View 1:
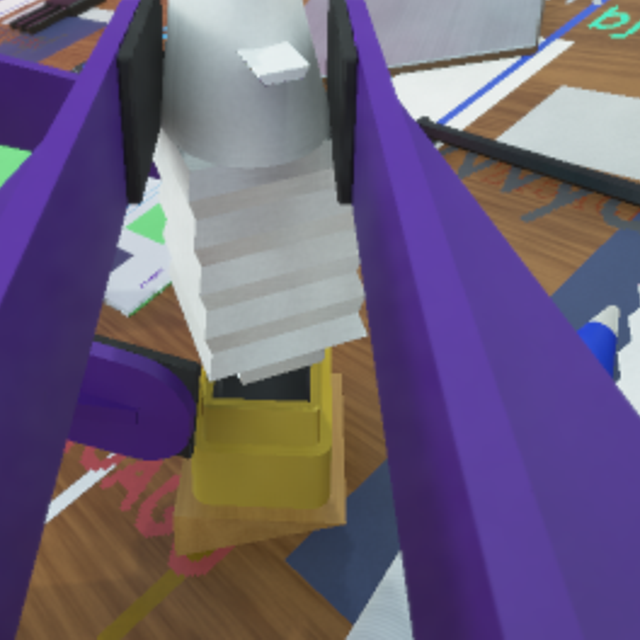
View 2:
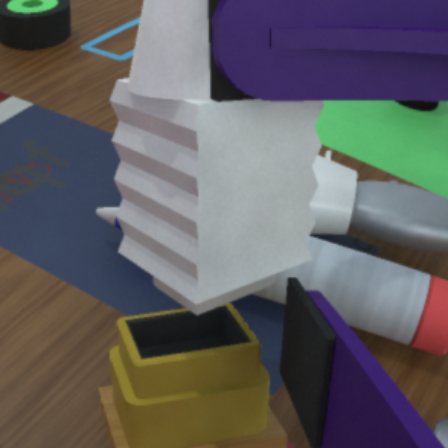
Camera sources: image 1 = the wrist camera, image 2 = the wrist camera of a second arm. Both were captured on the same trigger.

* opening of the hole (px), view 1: (264, 353)
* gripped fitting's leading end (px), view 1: (264, 335)
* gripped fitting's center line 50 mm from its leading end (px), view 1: (238, 49)
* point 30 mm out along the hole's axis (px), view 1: (264, 202)
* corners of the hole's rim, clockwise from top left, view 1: (228, 312), (308, 315), (306, 399), (215, 395)
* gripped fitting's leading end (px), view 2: (214, 286)
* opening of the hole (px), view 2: (186, 330)
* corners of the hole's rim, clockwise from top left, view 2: (128, 321), (224, 307), (248, 340), (143, 357)
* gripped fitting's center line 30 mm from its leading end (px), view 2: (216, 135)
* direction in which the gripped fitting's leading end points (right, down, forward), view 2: [0.04, 0.83, 0.55]
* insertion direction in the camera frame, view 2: [0.05, 0.87, 0.50]
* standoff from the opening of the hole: 8.7 mm
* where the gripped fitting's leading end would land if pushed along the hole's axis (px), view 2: (214, 325)
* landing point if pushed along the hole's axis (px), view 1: (264, 377)

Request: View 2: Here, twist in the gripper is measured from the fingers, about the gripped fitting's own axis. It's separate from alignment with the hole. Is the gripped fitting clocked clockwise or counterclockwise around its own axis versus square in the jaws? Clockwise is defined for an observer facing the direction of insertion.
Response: counterclockwise

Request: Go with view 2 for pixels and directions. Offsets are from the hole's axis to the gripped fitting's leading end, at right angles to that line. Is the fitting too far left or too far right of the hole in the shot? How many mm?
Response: Right, 5.4 mm

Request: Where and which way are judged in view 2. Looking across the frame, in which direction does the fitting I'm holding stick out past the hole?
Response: To the right.

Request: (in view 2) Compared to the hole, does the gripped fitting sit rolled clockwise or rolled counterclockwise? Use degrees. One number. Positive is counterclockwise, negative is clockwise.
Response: 21

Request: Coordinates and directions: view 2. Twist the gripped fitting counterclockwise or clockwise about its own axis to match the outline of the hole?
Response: clockwise

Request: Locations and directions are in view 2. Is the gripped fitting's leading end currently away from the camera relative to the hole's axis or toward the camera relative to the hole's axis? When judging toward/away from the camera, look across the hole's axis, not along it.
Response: away

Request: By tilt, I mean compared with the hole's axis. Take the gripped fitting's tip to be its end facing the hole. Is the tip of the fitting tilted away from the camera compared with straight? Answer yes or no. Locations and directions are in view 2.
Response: yes

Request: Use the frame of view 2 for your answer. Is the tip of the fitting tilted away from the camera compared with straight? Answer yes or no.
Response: yes

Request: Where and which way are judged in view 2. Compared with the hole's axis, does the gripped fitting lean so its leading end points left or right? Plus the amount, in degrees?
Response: left, 1 deg
